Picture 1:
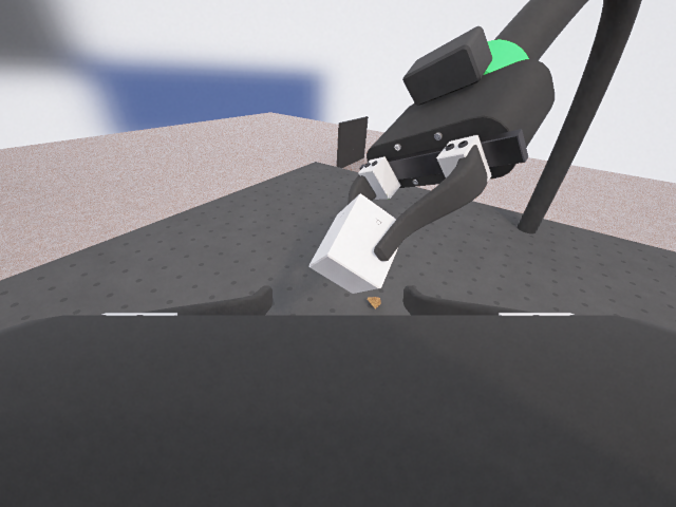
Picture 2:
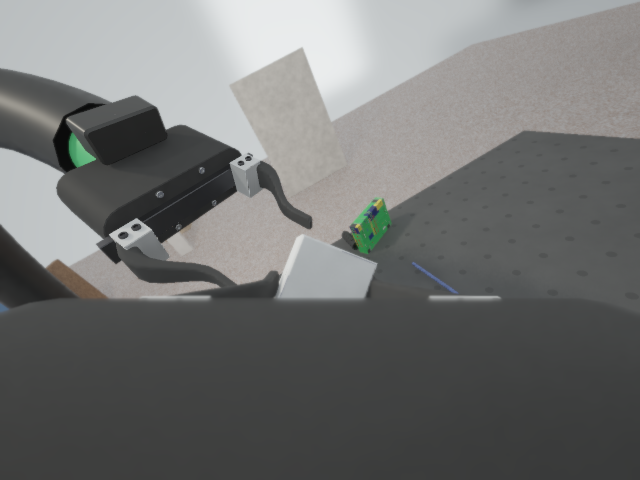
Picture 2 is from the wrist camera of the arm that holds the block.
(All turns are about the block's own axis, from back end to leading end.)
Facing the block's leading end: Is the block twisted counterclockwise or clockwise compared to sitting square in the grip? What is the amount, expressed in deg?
Counterclockwise, 21°

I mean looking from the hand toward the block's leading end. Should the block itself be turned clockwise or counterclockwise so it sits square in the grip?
Counterclockwise

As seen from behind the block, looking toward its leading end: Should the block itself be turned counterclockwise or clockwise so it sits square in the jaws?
Counterclockwise
